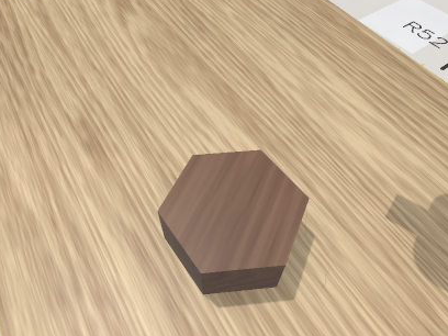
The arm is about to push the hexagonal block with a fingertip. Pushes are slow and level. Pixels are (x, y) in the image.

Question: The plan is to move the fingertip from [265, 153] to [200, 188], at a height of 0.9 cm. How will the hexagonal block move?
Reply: It slides, and turns counterclockwise by about 35° (seen from above).
